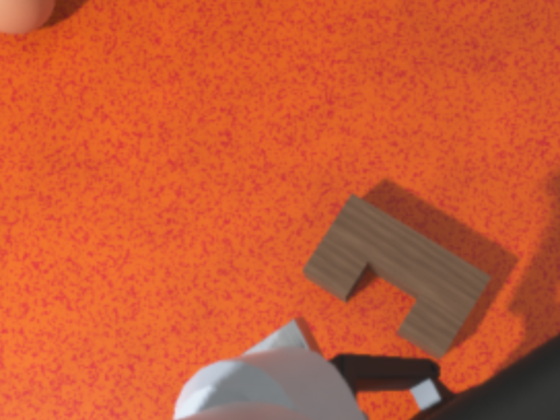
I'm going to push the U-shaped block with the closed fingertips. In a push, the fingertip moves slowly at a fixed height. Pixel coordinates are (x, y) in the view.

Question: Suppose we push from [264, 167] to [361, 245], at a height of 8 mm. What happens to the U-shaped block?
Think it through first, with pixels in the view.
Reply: In the view, it goes mostly right.
The center of mass is at [398, 273].
The push's line passes through the center of mass.
Pushing right, through the center of mass, slides it with almost no turn.
Answer: It slides along with almost no turn.
